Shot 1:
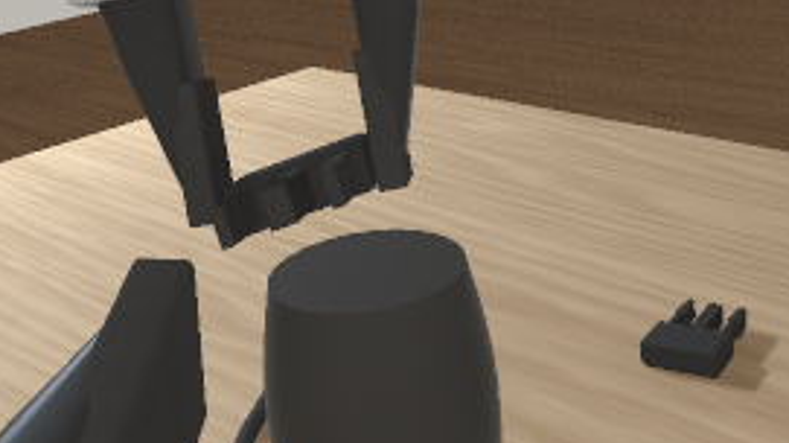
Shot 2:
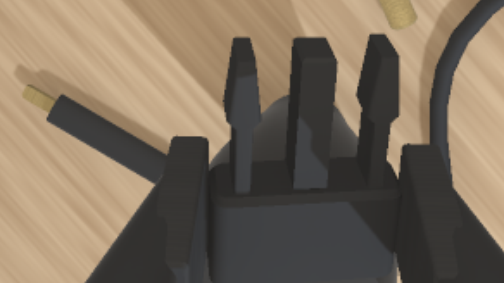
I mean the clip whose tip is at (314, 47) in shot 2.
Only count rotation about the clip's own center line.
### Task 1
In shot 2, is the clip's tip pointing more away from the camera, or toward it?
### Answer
toward
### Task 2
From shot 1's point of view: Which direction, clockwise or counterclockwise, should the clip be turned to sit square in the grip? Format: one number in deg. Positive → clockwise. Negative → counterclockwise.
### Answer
+9
